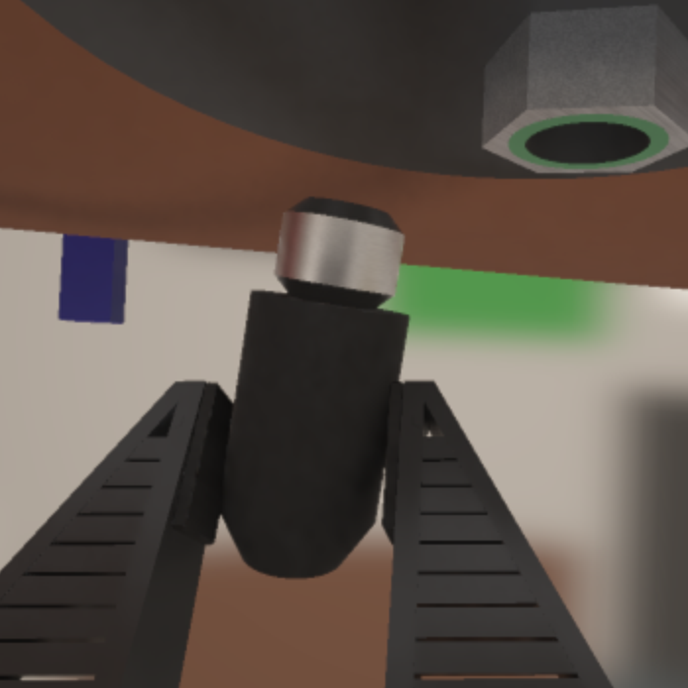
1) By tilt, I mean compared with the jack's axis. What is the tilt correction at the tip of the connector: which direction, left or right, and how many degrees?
Left, 7°

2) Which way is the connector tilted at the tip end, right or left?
Right

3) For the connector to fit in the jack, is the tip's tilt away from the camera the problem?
No

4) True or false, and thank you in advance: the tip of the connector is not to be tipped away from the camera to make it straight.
False

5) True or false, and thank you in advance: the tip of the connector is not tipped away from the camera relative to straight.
True

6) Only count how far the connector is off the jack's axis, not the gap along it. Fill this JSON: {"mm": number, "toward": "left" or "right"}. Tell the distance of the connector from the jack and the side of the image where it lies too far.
{"mm": 34.1, "toward": "left"}
